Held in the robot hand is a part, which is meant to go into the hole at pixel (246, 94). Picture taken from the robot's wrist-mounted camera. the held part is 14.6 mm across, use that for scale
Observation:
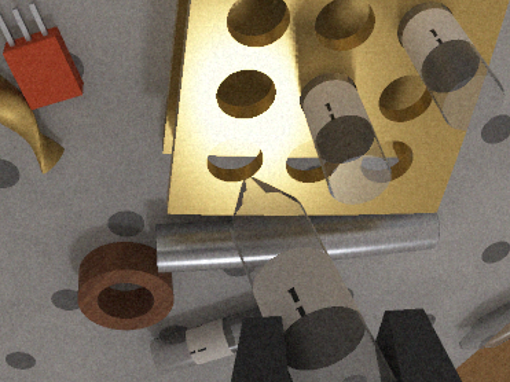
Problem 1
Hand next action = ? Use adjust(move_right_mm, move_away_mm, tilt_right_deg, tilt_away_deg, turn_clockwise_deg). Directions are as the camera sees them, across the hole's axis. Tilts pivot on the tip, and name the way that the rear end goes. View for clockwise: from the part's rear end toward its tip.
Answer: adjust(3.4, 7.6, -8, 4, 0)
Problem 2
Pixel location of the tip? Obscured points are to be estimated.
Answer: (250, 184)
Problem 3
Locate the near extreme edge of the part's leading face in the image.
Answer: (248, 177)
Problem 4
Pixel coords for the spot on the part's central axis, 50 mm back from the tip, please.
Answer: (333, 364)
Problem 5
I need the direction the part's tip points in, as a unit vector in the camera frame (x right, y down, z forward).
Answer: [-0.21, -0.37, 0.91]
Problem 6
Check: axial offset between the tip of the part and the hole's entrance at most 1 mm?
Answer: no
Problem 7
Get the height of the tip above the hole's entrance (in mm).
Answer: 41.1 mm
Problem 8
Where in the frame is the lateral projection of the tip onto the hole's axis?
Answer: (272, 206)
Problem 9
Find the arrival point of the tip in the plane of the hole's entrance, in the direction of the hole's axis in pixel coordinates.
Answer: (227, 73)
